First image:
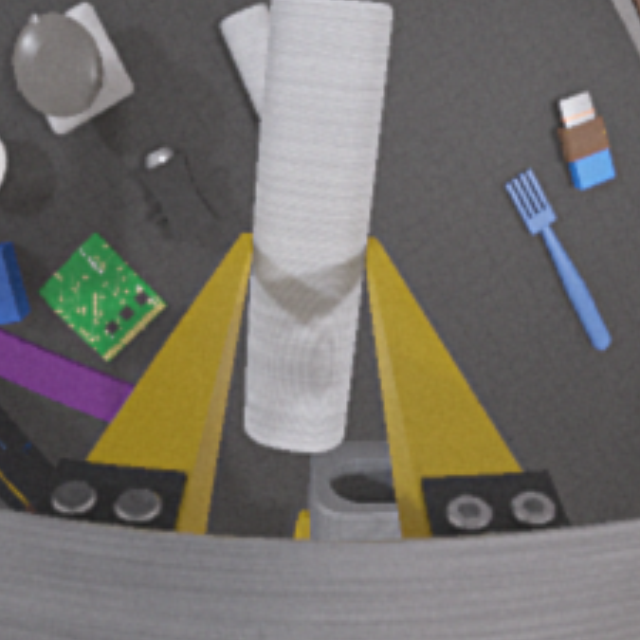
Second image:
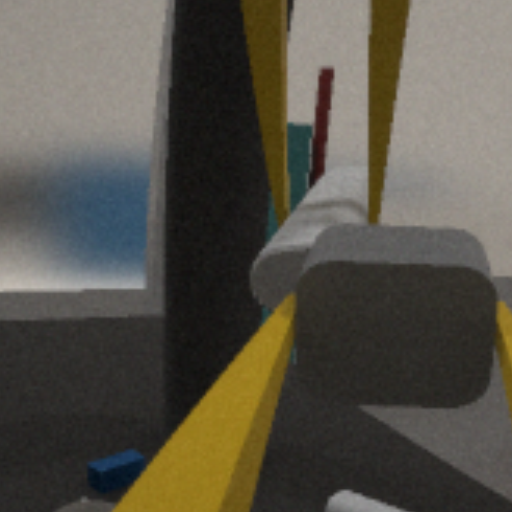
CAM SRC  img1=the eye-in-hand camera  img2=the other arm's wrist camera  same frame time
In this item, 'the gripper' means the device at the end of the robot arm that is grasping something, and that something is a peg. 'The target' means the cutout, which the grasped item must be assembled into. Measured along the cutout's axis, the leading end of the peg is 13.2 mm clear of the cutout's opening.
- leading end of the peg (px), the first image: [293, 431]
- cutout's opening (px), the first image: [377, 480]
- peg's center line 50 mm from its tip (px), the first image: [306, 275]
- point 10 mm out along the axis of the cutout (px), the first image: [380, 455]
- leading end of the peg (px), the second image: [298, 281]
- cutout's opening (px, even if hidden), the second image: [386, 280]
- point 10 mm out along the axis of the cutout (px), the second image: [388, 266]
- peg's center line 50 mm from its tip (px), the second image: [324, 232]
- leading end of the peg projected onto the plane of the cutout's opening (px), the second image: [290, 300]
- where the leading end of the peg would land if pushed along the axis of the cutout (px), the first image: [292, 465]
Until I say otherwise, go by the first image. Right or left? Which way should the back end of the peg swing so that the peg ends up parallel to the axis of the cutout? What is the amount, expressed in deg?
left, 2°
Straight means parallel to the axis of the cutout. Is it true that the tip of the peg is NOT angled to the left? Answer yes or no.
no
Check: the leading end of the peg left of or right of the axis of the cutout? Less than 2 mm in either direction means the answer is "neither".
left
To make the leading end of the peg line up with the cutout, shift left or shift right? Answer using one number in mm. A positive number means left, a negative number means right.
-25.5
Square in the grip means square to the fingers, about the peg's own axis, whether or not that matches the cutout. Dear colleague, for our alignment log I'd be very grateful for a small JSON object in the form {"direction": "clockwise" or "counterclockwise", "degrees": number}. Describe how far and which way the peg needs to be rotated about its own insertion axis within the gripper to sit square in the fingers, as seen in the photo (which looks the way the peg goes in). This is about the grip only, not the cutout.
{"direction": "counterclockwise", "degrees": 9}
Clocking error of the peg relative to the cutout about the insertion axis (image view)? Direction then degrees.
CW 10 deg
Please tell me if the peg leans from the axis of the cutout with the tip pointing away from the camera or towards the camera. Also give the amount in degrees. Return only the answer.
towards, 2°
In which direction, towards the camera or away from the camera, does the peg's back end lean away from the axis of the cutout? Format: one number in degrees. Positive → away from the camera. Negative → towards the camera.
2
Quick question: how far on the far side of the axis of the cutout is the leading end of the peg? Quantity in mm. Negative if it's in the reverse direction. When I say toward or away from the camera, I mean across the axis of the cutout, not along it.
3.9
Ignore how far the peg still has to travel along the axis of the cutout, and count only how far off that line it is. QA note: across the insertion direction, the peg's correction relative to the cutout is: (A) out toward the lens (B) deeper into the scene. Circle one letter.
A
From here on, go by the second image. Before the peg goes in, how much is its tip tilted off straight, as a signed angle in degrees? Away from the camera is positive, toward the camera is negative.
-2°
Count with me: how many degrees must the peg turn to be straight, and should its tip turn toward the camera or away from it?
2 degrees, away from the camera.
